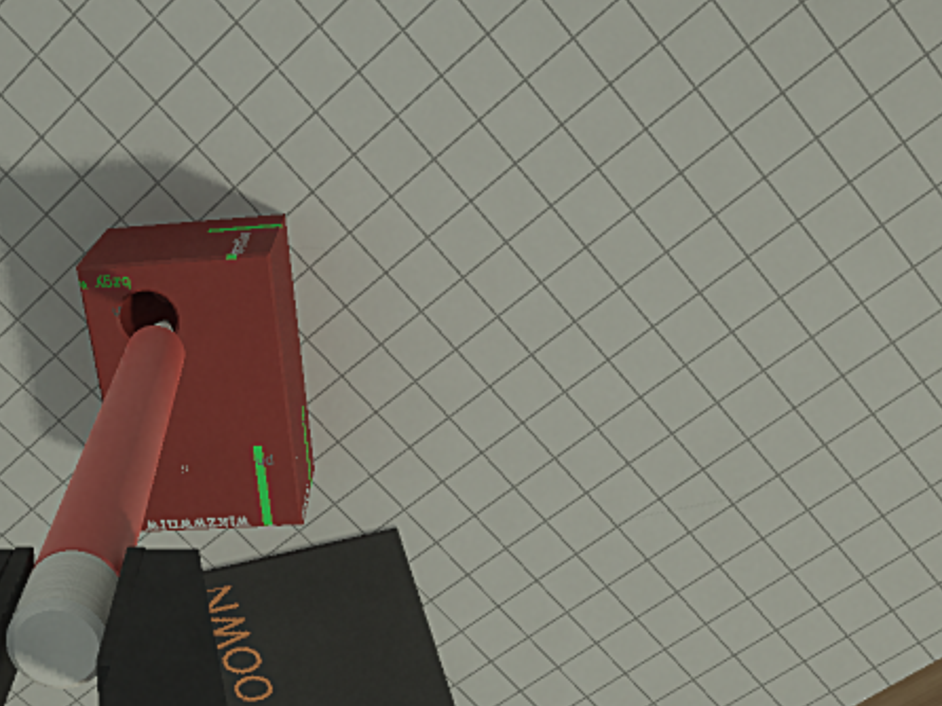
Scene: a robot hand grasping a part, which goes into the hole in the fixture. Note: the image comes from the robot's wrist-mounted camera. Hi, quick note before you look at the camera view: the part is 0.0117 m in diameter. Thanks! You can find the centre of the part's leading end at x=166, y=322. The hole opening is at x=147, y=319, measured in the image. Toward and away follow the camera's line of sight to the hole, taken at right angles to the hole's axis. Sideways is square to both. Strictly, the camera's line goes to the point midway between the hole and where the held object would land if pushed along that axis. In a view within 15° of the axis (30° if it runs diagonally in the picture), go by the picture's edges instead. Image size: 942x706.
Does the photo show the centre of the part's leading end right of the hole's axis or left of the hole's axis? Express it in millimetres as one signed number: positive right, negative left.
3.8
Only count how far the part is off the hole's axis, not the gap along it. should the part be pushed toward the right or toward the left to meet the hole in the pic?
toward the left
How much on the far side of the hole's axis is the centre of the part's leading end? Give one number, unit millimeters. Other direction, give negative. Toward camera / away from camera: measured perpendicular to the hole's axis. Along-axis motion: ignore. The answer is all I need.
-2.5
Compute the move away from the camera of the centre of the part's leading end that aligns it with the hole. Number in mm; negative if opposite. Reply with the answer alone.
2.5
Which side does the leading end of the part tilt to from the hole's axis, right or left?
left
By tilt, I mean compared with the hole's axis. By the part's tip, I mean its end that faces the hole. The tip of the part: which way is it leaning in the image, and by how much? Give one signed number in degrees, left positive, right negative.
3°
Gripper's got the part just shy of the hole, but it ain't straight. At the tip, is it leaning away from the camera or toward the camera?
Away
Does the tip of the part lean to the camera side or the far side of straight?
It leans to the far side, by 9°.
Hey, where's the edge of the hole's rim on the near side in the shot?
x=161, y=296
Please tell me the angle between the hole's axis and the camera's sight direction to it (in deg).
24
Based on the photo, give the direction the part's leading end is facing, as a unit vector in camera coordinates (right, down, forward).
[0.00, -0.38, 0.93]
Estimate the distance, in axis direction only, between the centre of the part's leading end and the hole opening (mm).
1.9
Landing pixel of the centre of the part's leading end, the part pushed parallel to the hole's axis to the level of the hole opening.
x=167, y=319
